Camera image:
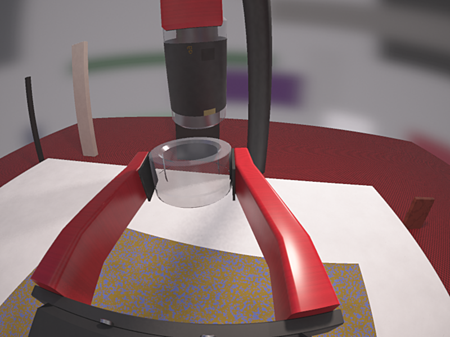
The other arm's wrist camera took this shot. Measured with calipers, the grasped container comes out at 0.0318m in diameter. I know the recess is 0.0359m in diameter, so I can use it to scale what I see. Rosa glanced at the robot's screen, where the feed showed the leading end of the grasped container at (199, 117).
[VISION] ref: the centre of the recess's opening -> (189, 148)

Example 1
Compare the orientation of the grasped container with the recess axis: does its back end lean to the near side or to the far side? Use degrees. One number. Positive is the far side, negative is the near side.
-17
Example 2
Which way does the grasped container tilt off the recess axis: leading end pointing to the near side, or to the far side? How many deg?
Far side, 17°
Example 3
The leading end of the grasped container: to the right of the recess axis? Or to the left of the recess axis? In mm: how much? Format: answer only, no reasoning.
Right, 7.5 mm
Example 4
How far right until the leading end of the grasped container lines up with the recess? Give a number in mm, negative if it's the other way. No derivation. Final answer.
-7.5
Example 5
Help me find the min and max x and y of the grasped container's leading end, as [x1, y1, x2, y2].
[176, 107, 222, 128]
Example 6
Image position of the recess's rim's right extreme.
(217, 146)
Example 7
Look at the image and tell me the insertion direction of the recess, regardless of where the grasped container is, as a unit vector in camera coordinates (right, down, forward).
[0.03, 0.91, 0.42]
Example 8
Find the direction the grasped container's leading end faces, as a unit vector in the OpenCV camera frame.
[-0.01, 0.74, 0.67]
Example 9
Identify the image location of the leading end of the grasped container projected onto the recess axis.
(186, 117)
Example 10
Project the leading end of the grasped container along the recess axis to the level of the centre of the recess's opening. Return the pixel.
(201, 148)
